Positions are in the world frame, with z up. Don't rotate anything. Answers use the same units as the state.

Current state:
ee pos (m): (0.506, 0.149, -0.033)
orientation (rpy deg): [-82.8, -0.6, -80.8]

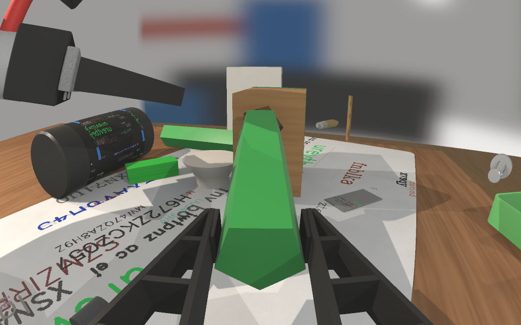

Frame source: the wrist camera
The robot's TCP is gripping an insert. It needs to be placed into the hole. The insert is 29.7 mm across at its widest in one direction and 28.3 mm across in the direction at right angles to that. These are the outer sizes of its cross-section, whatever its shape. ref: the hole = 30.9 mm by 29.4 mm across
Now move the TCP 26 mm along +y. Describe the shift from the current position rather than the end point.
(0.000, 0.026, 0.000)
